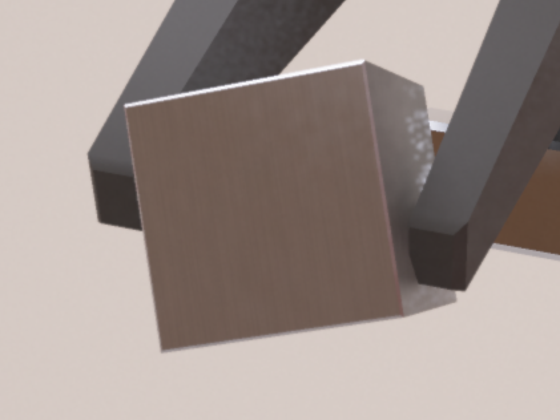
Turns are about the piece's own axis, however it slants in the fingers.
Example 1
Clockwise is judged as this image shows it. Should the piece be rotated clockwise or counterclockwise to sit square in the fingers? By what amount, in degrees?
Clockwise, 19°

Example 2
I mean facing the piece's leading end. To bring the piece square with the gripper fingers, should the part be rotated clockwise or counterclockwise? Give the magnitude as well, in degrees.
Clockwise, 19°

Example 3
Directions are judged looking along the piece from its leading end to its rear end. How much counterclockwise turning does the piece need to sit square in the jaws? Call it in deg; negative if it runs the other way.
-19

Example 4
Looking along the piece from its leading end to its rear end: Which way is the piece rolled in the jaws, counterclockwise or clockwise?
Counterclockwise
